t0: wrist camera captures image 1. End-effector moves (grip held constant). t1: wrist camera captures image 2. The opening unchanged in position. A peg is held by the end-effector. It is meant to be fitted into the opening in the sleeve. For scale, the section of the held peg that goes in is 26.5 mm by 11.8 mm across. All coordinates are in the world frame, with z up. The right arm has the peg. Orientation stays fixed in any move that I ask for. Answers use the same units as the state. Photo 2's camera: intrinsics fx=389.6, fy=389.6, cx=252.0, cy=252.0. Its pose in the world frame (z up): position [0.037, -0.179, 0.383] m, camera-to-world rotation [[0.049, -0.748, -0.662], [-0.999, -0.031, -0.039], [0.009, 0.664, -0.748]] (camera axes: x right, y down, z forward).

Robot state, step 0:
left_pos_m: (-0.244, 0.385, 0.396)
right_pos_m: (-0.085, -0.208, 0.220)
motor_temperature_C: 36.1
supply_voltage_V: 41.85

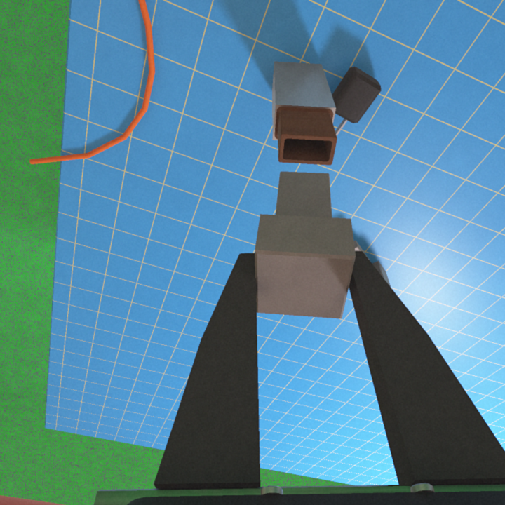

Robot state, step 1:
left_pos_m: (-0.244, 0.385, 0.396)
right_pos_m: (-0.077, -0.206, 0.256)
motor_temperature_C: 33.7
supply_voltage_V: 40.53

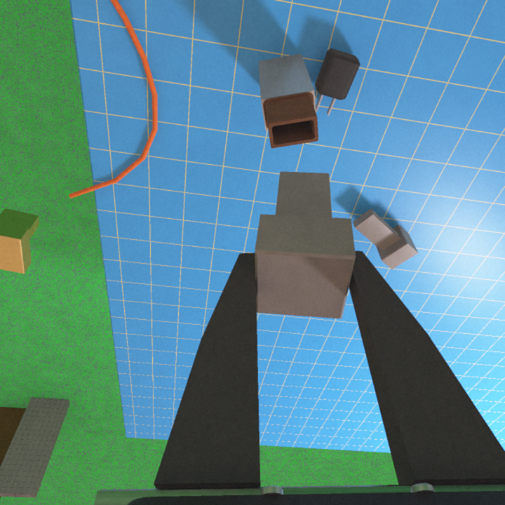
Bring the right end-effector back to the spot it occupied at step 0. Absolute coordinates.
(-0.085, -0.208, 0.220)

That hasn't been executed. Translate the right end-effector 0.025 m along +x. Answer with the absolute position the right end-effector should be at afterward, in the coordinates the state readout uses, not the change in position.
(-0.052, -0.206, 0.256)
